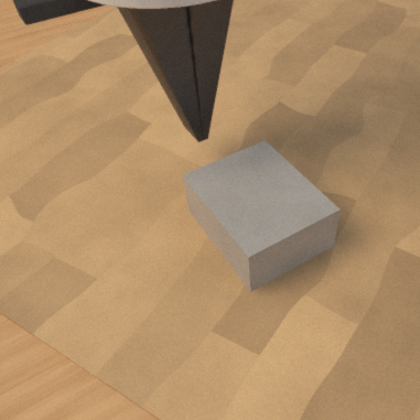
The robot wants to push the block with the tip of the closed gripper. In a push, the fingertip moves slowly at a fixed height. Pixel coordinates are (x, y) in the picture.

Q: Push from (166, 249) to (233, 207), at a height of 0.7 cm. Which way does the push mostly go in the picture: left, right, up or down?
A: right

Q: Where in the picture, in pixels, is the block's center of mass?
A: (258, 210)

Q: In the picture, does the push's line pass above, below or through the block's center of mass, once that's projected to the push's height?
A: Above it

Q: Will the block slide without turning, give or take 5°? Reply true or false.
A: false
